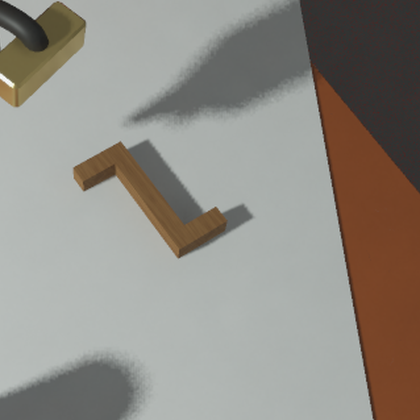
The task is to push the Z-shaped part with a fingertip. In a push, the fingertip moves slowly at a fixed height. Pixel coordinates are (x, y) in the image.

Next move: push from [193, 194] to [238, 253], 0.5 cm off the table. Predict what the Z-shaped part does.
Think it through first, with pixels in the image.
In the image, it goes mostly down.
The center of mass is at [148, 199].
The push's line passes right of the center of mass.
Pushing down, right of the center of mass, turns it clockwise.
Answer: It slides, and turns clockwise by about 15° (seen from above).
